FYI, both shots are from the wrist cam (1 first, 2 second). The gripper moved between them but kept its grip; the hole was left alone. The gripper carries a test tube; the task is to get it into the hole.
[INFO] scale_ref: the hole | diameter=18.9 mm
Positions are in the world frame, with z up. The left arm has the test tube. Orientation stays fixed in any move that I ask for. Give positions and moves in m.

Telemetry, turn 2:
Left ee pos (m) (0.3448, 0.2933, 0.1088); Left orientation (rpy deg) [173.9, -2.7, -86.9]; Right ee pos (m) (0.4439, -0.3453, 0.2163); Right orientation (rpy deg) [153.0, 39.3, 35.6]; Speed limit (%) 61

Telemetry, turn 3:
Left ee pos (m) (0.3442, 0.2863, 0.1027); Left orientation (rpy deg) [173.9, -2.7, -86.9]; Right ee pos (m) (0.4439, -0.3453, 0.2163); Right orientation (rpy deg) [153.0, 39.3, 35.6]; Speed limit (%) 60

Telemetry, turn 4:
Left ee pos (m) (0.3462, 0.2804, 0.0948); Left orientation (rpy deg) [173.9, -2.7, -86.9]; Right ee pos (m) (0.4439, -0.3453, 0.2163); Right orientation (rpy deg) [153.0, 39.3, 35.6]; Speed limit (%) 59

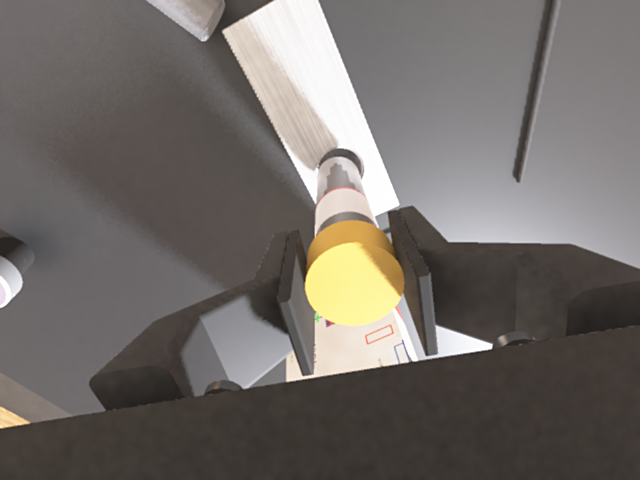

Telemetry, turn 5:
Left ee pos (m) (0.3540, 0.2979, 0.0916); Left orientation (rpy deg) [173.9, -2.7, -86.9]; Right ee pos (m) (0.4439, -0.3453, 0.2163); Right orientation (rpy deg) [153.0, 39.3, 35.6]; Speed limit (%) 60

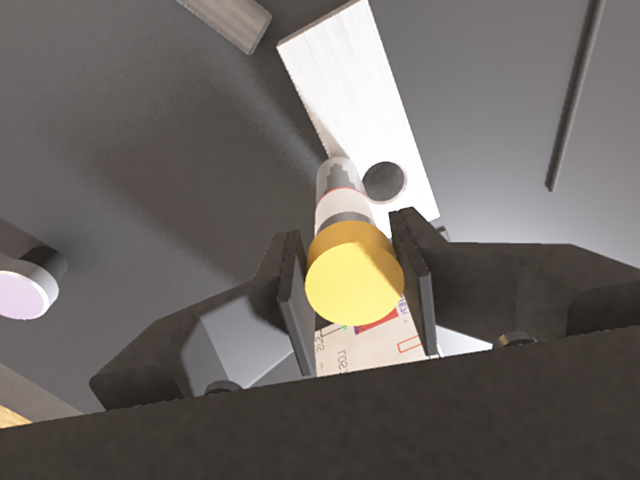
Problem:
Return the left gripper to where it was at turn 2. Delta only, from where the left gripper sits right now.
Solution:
(-0.0092, -0.0046, 0.0172)
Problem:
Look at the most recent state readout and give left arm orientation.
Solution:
[173.9, -2.7, -86.9]
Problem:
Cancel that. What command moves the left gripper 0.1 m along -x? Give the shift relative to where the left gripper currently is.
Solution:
(-0.1000, 0.0000, 0.0000)
